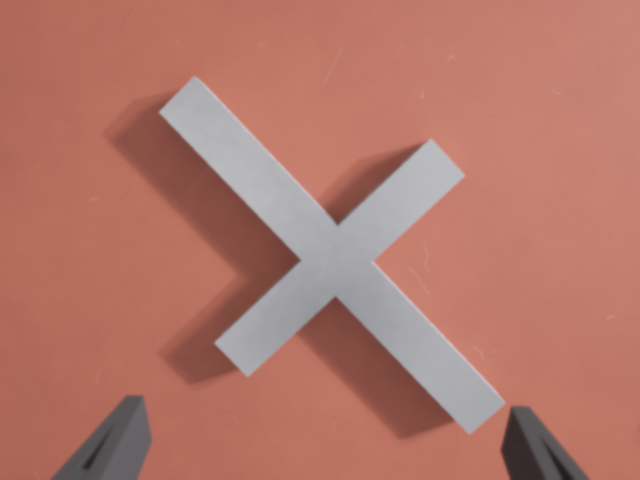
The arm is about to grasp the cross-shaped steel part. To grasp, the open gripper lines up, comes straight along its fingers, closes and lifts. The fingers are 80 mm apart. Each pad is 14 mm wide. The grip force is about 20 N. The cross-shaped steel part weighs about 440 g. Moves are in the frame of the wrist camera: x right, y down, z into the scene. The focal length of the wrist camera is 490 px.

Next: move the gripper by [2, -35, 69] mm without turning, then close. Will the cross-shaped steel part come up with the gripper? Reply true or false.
false
